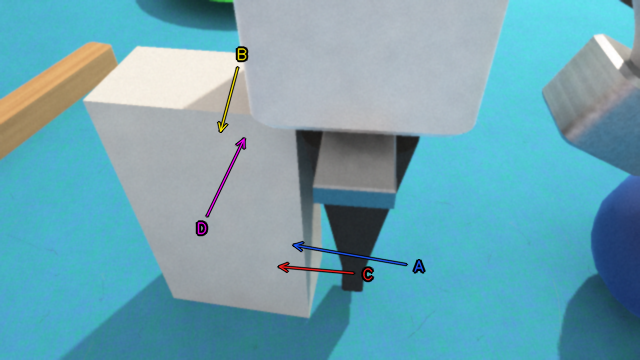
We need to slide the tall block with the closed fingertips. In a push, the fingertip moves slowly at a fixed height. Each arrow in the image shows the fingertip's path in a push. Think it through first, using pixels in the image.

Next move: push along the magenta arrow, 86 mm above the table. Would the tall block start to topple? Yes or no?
Center of mass: (233, 198)
Path: (207, 215) to (243, 139)
The push is 86 mm up, and the edge of the base is 19 mm past the center of mass.
Tipping takes table friction over about 0.2, and most tables have more.
Answer: Yes
